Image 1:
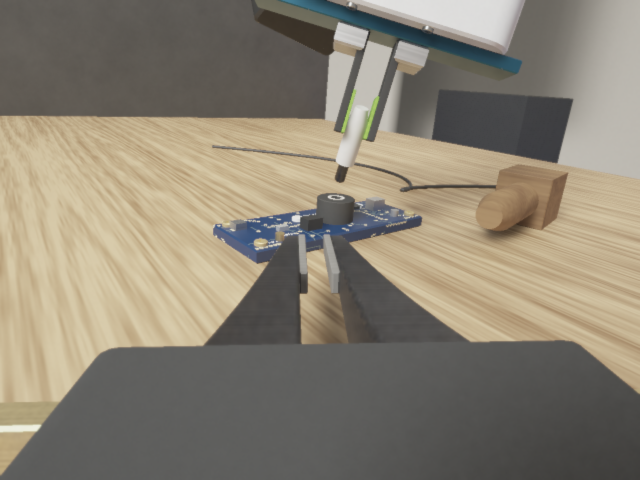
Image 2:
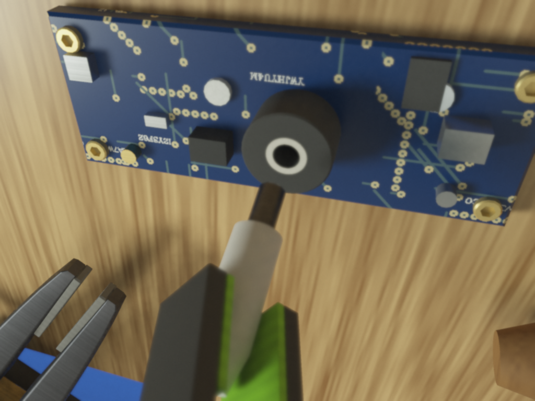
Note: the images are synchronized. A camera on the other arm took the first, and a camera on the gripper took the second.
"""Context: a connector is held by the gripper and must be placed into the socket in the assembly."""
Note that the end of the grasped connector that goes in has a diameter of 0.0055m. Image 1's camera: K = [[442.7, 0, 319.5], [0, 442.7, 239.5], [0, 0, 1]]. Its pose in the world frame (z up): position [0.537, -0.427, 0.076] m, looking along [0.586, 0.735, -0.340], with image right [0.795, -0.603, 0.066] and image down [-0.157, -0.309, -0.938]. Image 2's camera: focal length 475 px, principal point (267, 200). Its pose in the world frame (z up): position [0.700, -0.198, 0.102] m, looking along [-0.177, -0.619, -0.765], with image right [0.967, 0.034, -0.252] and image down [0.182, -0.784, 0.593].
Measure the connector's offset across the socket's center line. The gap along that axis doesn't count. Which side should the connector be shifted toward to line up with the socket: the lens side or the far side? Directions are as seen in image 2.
the lens side
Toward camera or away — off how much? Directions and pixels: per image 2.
1.8 mm away from the camera.
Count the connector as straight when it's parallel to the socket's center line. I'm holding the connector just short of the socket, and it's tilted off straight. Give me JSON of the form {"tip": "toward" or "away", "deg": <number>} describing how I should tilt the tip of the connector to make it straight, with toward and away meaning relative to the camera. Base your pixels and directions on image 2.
{"tip": "away", "deg": 19}
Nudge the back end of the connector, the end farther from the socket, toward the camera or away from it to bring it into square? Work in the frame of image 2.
Toward the camera
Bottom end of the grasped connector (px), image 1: (338, 181)
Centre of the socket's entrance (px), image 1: (336, 197)
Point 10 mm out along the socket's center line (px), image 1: (337, 178)
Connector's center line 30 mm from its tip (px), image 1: (355, 127)
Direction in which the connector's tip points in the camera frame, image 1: [-0.25, 0.78, 0.57]
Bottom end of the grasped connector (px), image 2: (273, 187)
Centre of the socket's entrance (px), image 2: (286, 156)
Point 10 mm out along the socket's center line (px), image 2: (274, 183)
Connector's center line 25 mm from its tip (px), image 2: (235, 303)
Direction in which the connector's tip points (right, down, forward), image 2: [0.27, -0.81, 0.51]
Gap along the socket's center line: 9.3 mm
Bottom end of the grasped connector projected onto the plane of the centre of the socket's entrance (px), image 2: (283, 162)
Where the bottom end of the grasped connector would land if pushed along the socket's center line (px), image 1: (337, 198)
